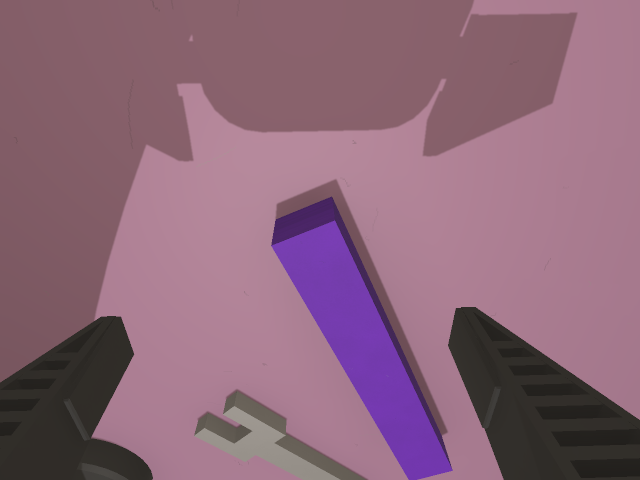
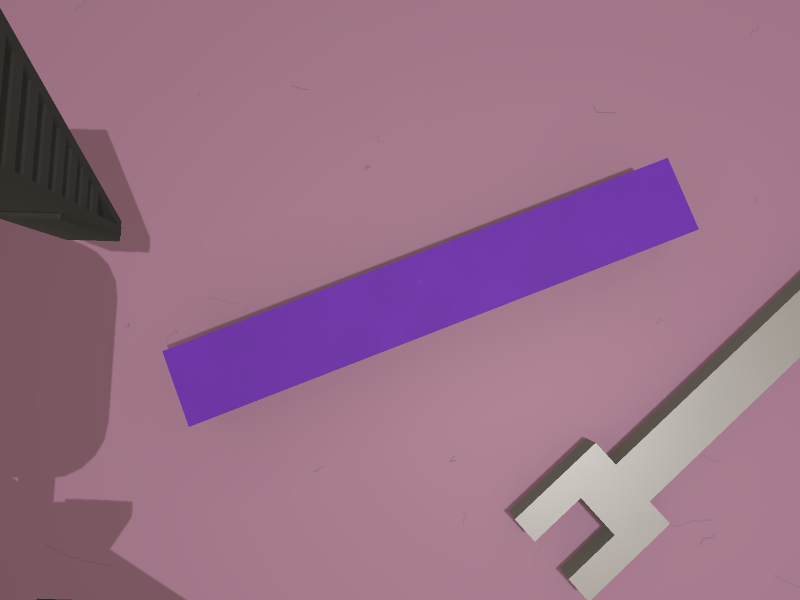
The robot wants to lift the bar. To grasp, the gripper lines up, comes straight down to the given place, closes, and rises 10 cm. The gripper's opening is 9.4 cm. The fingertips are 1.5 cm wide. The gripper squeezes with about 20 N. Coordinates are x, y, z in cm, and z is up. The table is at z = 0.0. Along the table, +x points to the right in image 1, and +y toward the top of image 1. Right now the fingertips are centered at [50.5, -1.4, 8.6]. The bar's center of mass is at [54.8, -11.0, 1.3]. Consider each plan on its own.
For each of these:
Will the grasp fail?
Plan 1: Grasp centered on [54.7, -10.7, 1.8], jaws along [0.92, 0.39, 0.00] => No
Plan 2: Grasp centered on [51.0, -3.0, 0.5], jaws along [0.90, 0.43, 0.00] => No
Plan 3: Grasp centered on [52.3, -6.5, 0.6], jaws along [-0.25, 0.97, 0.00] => Yes
